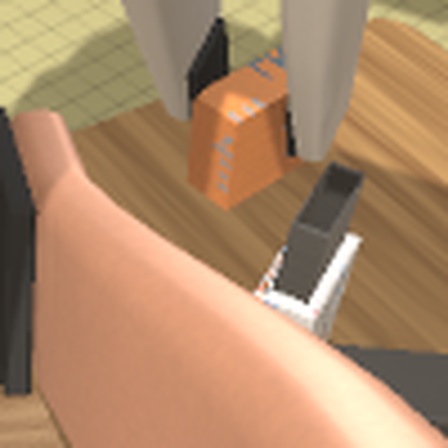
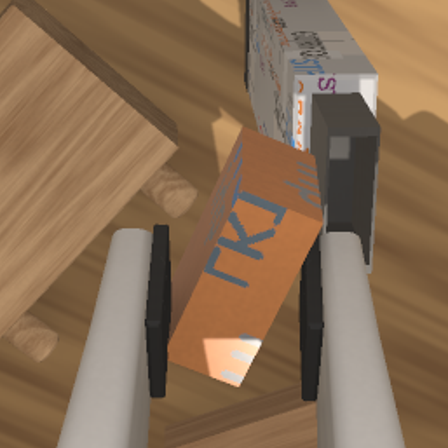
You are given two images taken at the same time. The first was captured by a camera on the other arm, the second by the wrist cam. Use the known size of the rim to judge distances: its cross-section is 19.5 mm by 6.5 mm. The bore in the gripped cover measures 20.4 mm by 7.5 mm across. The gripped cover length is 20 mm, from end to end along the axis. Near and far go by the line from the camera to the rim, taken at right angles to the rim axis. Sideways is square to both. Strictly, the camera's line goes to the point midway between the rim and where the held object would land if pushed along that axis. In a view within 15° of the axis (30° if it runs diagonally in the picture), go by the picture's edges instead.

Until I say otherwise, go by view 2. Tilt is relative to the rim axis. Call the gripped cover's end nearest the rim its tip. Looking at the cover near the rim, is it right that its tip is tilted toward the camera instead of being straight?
Yes
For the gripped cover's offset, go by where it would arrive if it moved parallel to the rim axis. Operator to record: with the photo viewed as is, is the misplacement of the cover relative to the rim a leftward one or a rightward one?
Leftward
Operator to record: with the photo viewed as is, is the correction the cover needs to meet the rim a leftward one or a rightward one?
Rightward
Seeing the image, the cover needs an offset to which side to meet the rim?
The right
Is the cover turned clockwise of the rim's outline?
Yes.
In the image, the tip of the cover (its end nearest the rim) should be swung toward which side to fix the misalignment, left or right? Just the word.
left
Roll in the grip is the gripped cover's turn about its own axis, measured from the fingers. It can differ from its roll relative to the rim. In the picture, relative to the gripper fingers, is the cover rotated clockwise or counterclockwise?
It's rotated clockwise.
